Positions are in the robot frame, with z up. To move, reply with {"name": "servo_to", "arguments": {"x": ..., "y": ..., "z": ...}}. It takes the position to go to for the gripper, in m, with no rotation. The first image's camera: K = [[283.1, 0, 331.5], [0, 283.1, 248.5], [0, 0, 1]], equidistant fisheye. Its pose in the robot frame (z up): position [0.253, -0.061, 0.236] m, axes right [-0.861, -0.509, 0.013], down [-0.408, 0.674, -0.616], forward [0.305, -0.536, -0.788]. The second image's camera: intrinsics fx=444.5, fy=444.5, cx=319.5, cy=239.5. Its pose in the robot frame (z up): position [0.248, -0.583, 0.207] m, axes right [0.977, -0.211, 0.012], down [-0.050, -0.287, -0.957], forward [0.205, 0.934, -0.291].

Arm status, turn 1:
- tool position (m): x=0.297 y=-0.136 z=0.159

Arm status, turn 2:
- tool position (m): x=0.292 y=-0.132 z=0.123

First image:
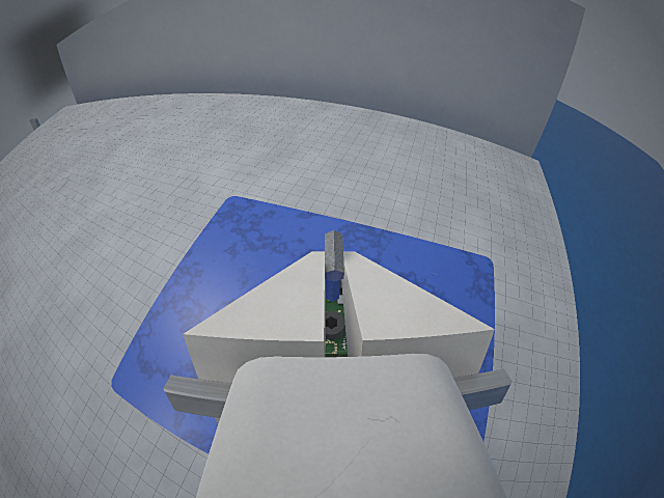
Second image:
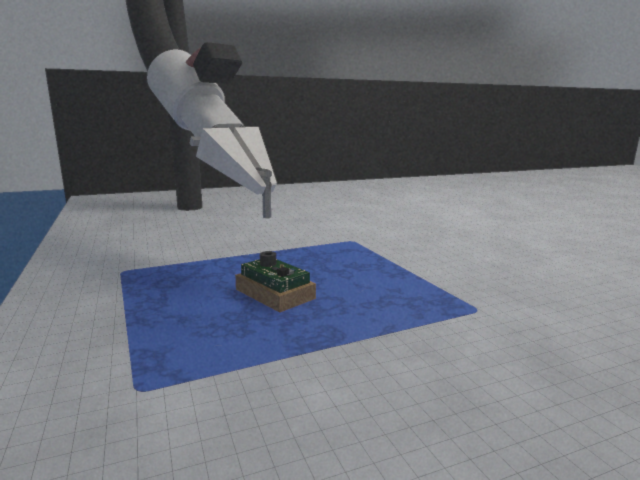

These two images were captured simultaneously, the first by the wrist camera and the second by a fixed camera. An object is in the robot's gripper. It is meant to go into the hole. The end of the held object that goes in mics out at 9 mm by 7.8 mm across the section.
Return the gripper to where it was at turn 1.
{"name": "servo_to", "arguments": {"x": 0.297, "y": -0.136, "z": 0.159}}
